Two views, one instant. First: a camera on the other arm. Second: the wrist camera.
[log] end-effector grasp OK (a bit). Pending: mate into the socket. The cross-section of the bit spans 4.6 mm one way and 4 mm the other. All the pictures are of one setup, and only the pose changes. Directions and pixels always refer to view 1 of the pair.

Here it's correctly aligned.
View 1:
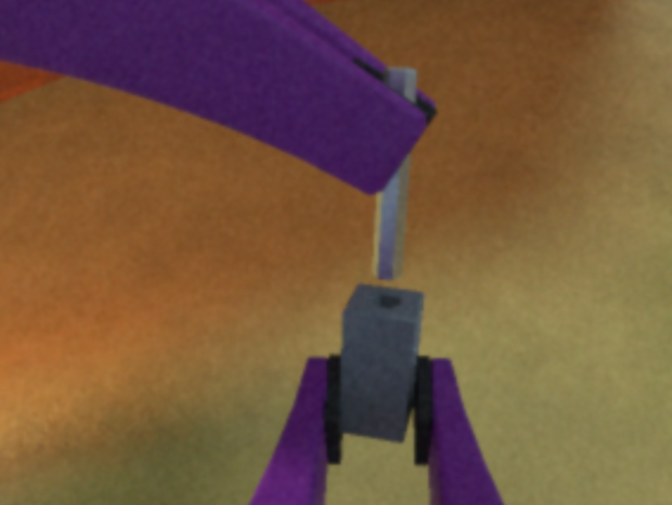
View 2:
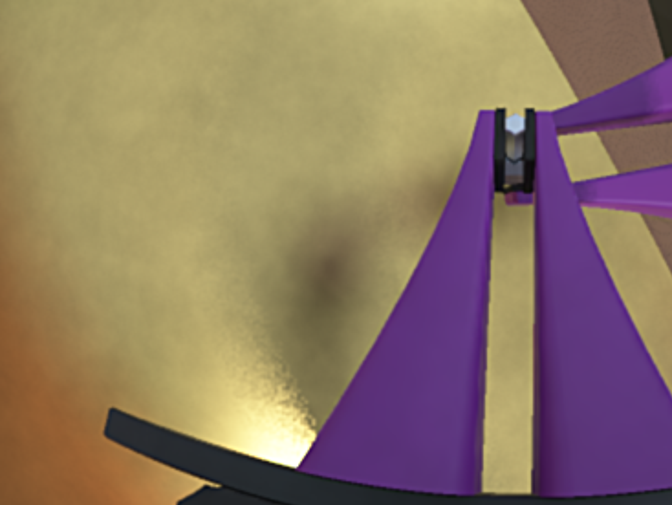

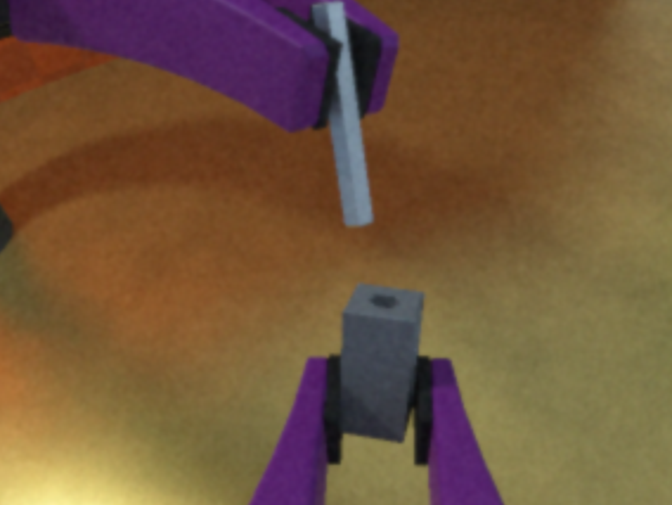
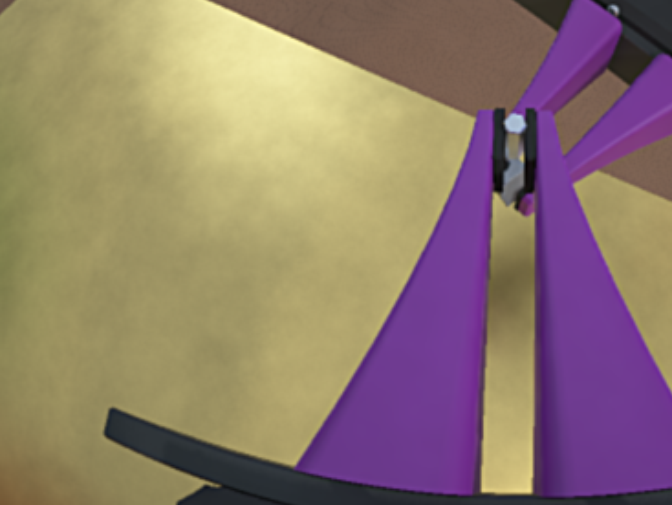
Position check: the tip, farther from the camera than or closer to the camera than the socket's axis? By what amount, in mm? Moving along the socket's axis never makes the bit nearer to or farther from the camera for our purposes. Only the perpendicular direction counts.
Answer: 3 mm closer
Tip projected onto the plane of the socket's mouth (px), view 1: x=355, y=305
